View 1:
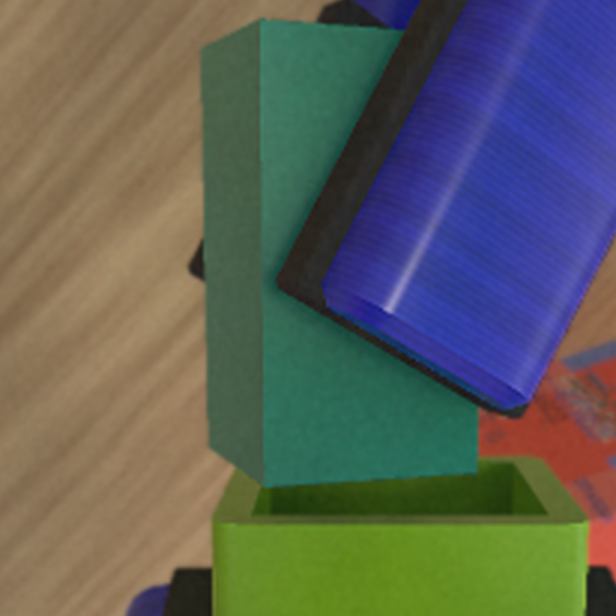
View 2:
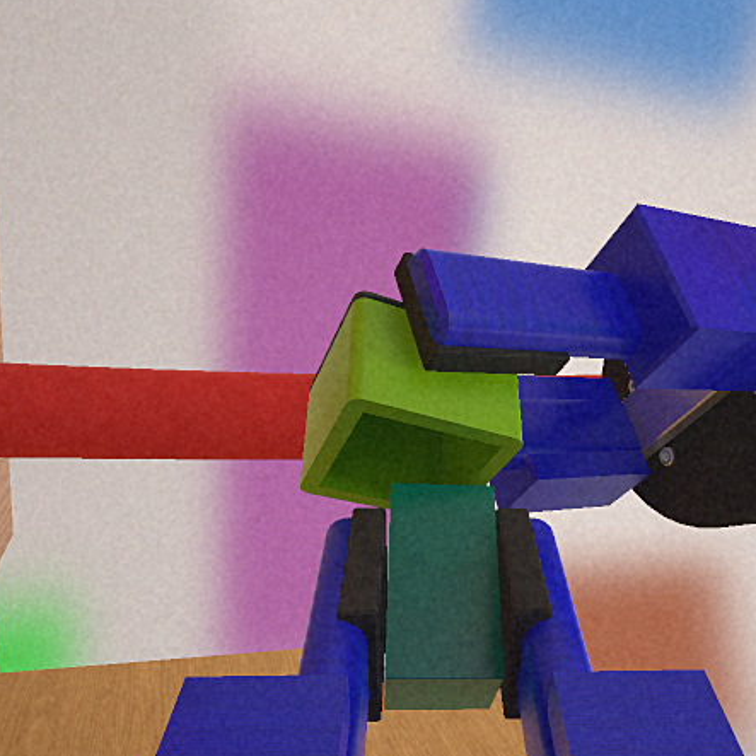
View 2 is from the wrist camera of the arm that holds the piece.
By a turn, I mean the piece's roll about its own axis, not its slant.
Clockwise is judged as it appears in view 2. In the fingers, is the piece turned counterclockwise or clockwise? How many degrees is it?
Clockwise, 2 degrees

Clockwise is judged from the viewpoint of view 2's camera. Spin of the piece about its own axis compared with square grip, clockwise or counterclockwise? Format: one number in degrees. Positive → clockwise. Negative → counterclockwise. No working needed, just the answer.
+2

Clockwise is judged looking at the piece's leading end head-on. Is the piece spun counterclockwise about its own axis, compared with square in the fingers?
Yes

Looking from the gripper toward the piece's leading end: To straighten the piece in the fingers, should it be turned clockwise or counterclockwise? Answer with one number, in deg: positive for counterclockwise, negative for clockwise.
+2
